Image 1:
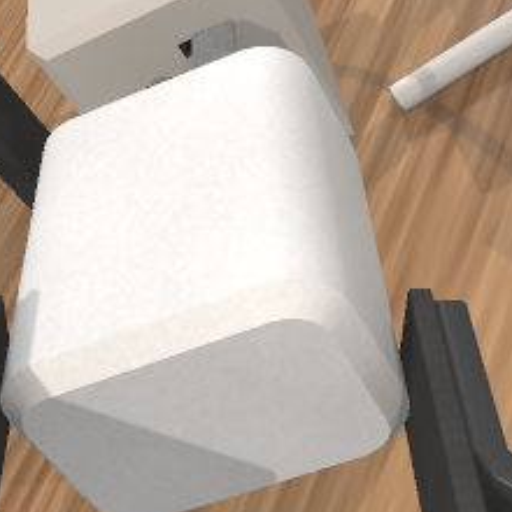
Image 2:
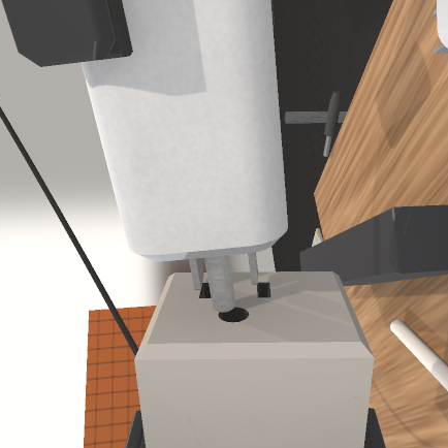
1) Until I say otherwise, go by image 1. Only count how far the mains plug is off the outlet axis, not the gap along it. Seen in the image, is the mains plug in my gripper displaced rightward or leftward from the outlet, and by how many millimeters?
Rightward, 1 mm
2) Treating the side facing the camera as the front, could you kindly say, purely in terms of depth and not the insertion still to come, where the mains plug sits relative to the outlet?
In front of it
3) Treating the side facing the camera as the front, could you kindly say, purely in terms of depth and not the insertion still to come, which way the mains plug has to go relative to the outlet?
Toward the back
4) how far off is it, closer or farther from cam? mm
closer, 2 mm
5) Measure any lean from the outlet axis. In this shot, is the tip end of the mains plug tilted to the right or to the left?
It's tilted to the right.
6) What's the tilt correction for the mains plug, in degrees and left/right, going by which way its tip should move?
5.5° left
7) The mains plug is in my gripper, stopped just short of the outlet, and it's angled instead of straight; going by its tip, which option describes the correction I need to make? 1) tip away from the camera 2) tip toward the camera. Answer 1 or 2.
2
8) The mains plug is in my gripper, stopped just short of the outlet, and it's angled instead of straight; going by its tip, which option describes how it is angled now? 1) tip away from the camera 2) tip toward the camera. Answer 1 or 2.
1
